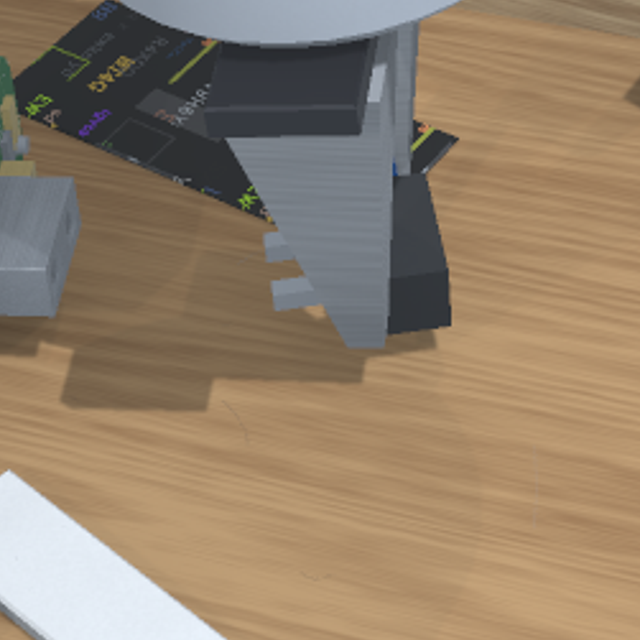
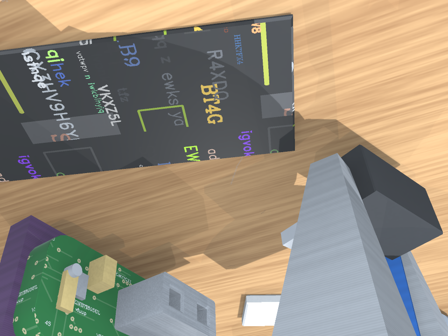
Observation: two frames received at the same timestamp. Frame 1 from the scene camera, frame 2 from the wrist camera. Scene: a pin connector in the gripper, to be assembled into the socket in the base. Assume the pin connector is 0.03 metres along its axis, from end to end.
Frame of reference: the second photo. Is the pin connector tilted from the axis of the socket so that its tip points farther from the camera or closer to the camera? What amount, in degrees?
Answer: farther, 12 deg
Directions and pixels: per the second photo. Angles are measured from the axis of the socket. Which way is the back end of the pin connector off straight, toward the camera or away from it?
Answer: Toward the camera, by 12°.
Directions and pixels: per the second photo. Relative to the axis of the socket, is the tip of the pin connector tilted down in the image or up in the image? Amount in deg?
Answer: down, 9 deg
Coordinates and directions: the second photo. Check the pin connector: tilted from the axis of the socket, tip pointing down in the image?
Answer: yes
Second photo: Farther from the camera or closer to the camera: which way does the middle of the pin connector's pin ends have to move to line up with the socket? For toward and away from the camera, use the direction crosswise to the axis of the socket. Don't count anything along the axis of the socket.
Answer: closer
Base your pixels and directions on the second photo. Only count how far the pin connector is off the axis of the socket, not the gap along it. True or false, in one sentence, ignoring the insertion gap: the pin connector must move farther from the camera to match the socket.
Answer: False, it must not move farther from the camera.
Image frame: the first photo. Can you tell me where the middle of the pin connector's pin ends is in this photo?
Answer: (269, 271)
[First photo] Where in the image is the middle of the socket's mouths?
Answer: (63, 246)
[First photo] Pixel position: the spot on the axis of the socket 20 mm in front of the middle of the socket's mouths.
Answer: (177, 249)
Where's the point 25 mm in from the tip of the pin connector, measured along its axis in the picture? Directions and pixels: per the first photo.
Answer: (412, 251)
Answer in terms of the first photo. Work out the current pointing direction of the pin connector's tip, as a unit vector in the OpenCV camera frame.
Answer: [-0.99, 0.12, -0.09]
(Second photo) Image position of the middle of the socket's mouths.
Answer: (190, 306)
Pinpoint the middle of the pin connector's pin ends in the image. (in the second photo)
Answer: (303, 249)
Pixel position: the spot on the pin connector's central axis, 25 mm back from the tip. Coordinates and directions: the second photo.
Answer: (385, 199)
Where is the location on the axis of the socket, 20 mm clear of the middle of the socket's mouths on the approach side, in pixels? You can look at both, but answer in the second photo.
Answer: (252, 284)
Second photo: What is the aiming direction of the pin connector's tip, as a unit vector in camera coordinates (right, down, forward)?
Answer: [-0.65, 0.53, 0.55]
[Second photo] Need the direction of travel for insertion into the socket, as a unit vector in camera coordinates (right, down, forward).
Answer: [-0.82, 0.40, 0.41]
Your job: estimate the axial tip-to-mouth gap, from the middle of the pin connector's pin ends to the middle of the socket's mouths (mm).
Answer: 35.5 mm
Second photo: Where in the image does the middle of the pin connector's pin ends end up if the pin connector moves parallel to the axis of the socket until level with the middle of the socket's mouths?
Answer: (190, 291)
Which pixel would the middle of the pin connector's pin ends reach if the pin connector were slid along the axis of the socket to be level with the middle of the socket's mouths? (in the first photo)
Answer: (67, 266)
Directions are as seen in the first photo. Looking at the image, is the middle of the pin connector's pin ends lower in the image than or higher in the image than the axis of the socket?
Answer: lower
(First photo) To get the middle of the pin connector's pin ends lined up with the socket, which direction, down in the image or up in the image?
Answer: up
